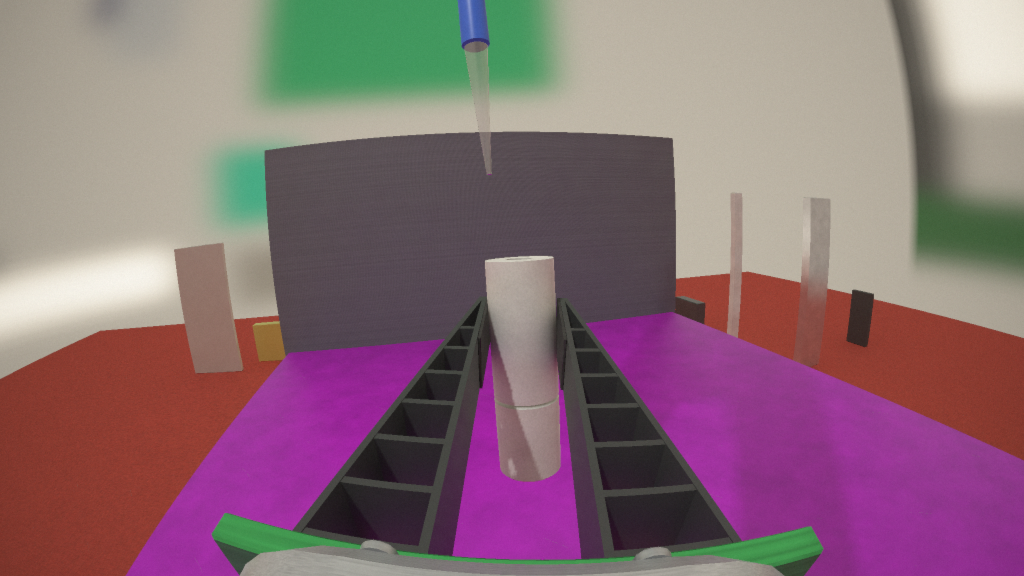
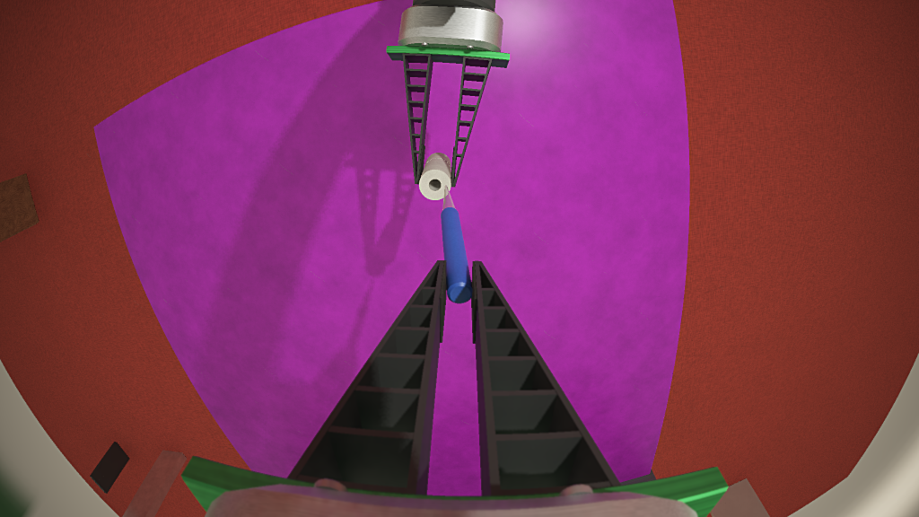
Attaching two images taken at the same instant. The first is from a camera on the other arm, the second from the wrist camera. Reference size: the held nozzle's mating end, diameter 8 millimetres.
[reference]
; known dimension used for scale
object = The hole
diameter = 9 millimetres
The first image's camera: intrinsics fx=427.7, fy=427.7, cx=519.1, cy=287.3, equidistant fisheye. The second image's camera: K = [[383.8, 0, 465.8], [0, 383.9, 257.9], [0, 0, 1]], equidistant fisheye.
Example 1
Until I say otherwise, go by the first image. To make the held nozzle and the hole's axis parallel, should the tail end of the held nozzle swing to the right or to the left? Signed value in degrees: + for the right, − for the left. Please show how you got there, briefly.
Tip at (489, 174)
50 mm back along its center line: (475, 38)
If it were straight, that would be at (482, 32)
The difference has a component of 8.4 px to the left
At about 2.95 px/mm, that's 8.4 / 2.95 = 2.8 mm
Its tail end leans asin(2.8 / 50) = 3° that way, so its tip points to the right
Final answer: 3
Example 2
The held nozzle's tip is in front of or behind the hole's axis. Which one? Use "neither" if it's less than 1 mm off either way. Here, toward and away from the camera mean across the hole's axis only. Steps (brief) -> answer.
The first image: tip at (489, 174), hole at (519, 258)
The second image: tip at (445, 186), hole at (434, 185)
Let g be the gap along the axis, d the offset away from the first image's camera, and s the offset to the right in the first image
s ≈ -8.1 mm
In the first image it looks 27.3 mm out along the axis: 1.0 g + 0.07 d = 27.3
In the second image it looks -0.3 mm out along the axis: 0.24 g + 0.96 d + 0.14 s = -0.3
Solving: g = 27.7 mm, d = -6.1 mm
Final answer: in front
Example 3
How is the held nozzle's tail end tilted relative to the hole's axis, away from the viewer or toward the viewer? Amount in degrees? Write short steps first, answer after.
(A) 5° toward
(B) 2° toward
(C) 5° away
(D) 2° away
If it were straight, the held nozzle would be seen about 98° from end-on
It's seen about 103° from end-on
Its tail end leans 103 - 98 = 5° away from the viewer, so its tip points toward the viewer
Final answer: C
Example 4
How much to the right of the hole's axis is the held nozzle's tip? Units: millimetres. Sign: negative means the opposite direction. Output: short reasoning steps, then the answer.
Tip at (489, 174), hole at (519, 258)
Gap along the axis ≈ 27.8 mm
Pushed straight in, it lands at (494, 261)
Its miss has a component of 25.0 px to the left
Scale that way ≈ 3.08 px/mm
Offset = 25.0 / 3.08 = 8.1 mm
Final answer: -8.1
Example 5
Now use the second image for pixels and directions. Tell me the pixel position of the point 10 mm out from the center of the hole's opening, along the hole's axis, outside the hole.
(434, 188)
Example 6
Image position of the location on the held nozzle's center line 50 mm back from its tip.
(450, 217)
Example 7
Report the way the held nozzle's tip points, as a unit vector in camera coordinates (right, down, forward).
[-0.09, -0.50, 0.86]
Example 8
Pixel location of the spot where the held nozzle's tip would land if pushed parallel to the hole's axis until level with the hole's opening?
(446, 176)
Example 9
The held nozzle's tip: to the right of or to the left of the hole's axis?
right
